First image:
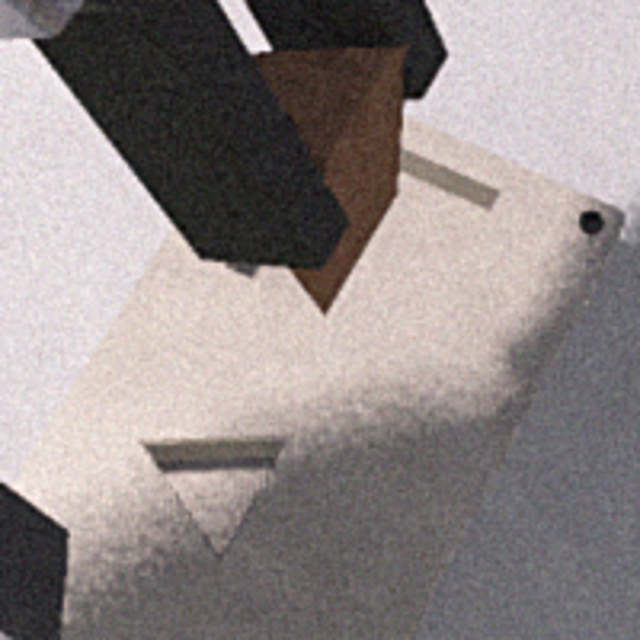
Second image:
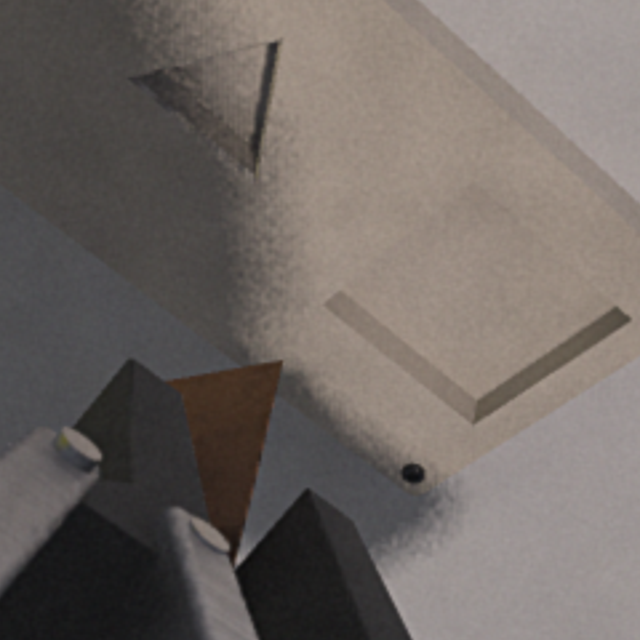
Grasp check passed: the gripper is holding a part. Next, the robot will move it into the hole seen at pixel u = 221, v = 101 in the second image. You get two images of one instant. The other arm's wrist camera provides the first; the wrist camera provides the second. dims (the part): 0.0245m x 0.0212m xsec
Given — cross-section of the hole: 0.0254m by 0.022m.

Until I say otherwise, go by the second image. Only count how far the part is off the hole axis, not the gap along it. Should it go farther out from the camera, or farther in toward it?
Farther in toward the camera, 15.5 mm.
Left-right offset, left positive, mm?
-17.3 mm
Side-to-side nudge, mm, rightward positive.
-17.3 mm
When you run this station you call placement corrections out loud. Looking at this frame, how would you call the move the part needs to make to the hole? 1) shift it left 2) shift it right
1
